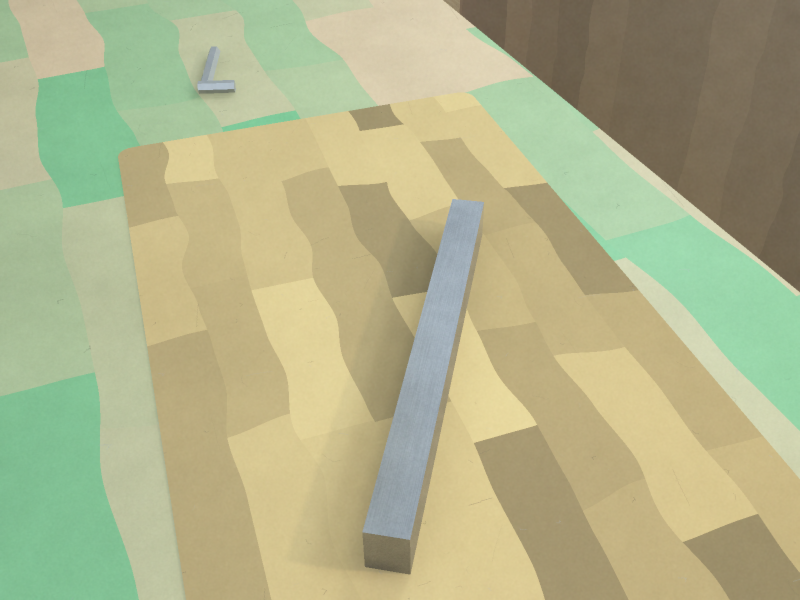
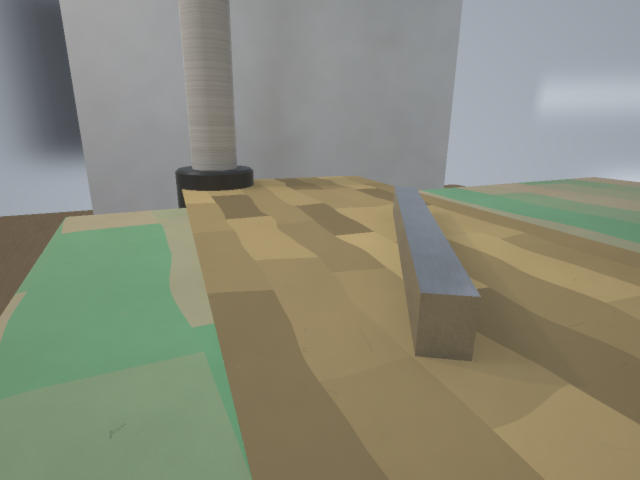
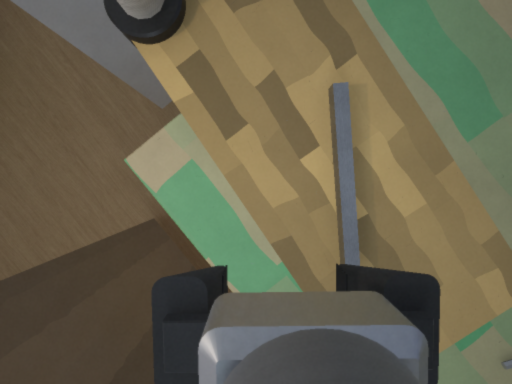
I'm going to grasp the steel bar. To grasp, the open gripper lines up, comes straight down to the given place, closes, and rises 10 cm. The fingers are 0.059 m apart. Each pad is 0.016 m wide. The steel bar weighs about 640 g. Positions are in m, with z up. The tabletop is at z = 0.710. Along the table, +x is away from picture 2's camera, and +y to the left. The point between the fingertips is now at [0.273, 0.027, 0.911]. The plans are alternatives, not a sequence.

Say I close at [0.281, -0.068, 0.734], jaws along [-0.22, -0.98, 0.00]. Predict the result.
The fingers miss it, and close on air.

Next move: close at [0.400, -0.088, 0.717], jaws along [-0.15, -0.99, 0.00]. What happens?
It swings in the fingers, since they grip too far from its center of mass.

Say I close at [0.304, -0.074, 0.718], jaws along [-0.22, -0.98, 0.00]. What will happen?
It's held firmly, and lifts cleanly.

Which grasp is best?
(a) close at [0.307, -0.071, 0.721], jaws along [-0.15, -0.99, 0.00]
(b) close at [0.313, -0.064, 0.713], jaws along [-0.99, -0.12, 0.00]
(a)

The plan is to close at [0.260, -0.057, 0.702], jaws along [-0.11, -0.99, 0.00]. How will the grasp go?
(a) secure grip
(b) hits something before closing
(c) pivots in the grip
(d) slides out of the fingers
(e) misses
b
